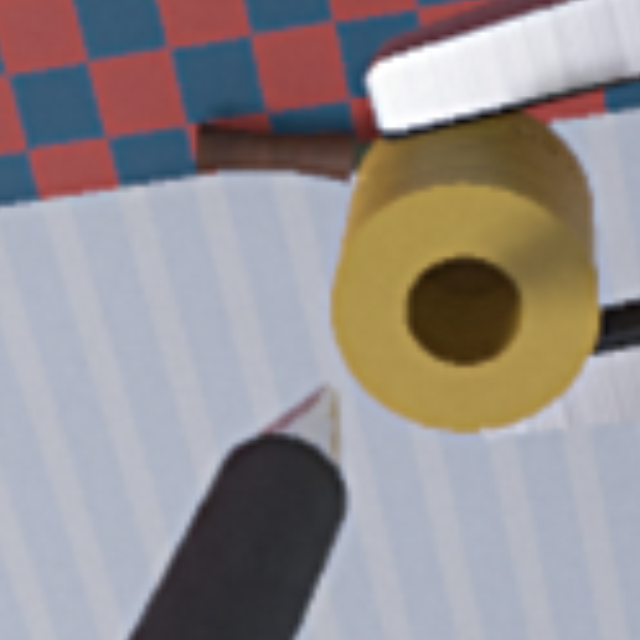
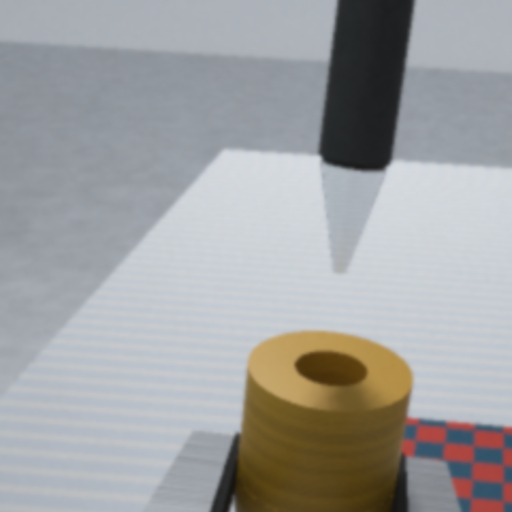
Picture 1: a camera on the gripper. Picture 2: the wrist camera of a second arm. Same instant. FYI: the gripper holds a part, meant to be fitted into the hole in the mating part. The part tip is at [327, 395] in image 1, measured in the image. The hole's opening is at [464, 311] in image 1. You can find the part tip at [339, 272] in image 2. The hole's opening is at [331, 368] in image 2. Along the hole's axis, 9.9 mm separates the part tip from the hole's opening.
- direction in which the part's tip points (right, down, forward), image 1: [0.22, -0.43, 0.88]
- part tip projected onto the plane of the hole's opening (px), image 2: [331, 331]

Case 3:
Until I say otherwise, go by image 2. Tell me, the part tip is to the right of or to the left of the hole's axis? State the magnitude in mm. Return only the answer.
left, 1 mm

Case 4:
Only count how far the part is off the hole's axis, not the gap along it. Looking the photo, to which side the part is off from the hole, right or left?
Left
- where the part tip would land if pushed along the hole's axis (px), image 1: [337, 348]
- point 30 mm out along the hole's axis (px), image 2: [358, 165]
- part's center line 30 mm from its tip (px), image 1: [242, 578]
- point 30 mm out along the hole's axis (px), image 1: [452, 466]

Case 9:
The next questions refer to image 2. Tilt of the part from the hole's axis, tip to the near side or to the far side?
near side

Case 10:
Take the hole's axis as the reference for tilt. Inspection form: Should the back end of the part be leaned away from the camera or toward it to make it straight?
The back end should be leaned 8° toward the camera.

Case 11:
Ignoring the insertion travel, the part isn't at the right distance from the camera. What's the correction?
Bring it closer to the camera.

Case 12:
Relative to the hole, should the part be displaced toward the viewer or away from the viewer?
Toward the viewer
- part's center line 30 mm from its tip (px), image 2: [366, 69]
